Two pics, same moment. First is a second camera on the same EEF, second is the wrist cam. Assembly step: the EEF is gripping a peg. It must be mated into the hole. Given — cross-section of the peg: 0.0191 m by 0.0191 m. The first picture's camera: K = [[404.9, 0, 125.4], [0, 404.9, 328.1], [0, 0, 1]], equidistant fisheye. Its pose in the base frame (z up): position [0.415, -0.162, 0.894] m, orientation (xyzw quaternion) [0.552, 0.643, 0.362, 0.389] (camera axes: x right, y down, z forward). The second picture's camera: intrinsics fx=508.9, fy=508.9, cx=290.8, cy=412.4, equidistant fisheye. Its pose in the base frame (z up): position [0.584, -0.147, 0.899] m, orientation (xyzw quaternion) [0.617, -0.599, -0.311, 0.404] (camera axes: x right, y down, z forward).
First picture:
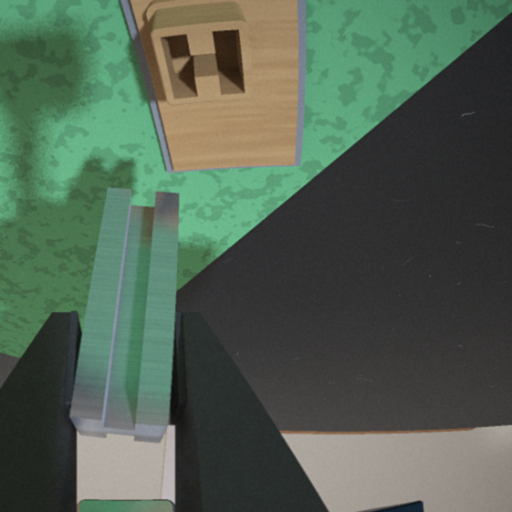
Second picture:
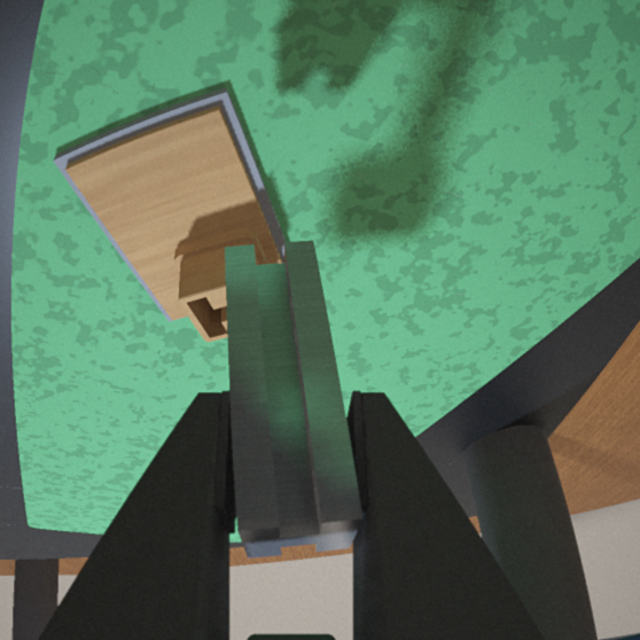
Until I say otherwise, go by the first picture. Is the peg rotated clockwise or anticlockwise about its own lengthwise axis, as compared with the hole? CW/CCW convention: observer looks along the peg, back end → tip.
clockwise

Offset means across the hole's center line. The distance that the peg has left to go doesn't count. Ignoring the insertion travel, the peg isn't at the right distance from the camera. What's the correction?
Bring it closer to the camera.

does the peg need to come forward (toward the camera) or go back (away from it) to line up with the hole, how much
forward, 36.7 mm

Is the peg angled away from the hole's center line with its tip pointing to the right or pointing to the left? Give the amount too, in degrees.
0°

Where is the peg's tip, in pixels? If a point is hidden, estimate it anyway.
[142, 213]

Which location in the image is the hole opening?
[204, 65]

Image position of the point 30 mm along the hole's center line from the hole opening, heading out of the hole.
[210, 129]

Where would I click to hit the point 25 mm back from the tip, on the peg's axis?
[134, 288]

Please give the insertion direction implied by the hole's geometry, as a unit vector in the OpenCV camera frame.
[0.10, -0.89, 0.44]

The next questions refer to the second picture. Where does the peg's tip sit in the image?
[270, 273]

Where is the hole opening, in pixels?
[227, 313]

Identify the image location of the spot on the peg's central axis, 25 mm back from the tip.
[280, 363]

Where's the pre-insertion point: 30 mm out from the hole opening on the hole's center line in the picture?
[230, 395]

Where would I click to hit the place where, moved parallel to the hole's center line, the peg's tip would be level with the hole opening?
[264, 216]

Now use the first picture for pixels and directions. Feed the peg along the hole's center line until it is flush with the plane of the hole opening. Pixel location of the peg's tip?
[147, 165]
